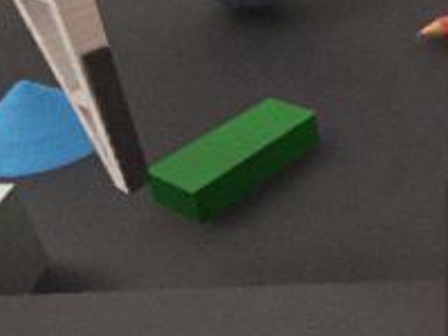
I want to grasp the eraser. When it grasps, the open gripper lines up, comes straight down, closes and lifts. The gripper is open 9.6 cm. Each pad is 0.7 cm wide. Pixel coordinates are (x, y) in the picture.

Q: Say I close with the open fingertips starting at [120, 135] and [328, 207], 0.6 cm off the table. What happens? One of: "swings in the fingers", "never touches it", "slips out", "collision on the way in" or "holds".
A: holds
